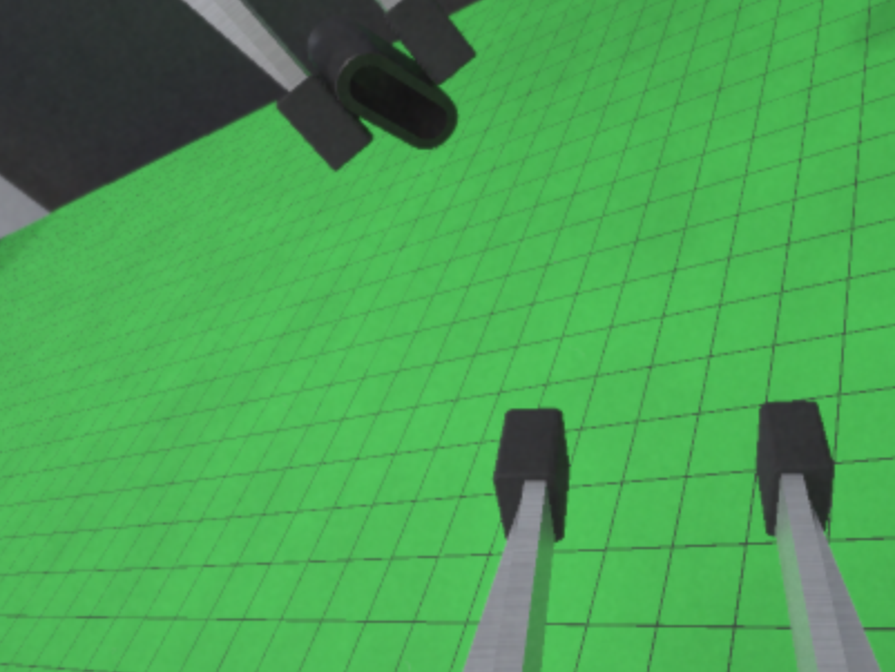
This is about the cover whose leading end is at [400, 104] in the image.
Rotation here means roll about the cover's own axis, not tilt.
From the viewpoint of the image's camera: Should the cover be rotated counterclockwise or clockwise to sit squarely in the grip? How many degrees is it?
17.9° clockwise
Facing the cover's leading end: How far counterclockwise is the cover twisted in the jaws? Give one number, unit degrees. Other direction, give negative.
17.9
